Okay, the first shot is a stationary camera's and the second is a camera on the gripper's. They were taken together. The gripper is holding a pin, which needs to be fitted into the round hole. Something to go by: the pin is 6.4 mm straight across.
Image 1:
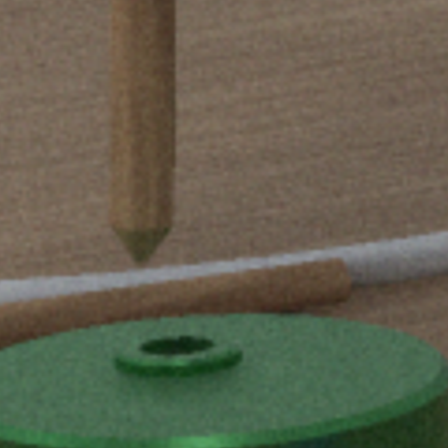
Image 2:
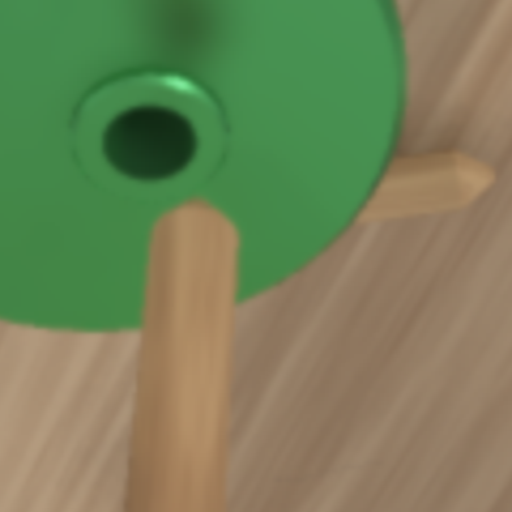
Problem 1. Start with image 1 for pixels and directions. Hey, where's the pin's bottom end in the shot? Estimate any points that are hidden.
(141, 261)

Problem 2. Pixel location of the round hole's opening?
(177, 346)

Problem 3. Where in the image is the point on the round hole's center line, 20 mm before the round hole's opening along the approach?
(163, 144)

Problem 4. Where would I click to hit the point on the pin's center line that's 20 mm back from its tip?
(142, 61)

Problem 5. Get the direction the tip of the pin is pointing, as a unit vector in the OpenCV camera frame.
[-0.01, 1.00, 0.07]

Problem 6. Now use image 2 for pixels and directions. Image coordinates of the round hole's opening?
(149, 143)

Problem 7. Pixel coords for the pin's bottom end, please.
(197, 204)

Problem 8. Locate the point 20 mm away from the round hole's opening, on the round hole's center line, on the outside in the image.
(150, 318)

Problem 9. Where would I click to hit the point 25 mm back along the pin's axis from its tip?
(178, 462)

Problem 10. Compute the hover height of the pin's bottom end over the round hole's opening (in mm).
8.2 mm

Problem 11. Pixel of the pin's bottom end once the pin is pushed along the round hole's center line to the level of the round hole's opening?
(194, 138)

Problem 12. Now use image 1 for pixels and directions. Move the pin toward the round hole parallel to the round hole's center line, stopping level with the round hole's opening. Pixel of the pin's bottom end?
(146, 343)

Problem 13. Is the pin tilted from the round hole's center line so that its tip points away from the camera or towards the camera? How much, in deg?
away, 1°

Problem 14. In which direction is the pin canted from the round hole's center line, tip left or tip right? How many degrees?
left, 4°

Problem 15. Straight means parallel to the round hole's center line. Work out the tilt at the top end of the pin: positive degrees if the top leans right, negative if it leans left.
+4°

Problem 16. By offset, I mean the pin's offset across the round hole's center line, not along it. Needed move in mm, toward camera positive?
2.0 mm

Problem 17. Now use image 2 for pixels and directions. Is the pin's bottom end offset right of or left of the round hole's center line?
right

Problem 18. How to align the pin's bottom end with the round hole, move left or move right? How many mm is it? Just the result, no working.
left, 3.6 mm

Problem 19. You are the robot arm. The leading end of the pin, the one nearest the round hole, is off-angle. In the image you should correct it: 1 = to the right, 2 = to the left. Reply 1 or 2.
2

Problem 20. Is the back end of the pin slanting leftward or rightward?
It slants leftward.
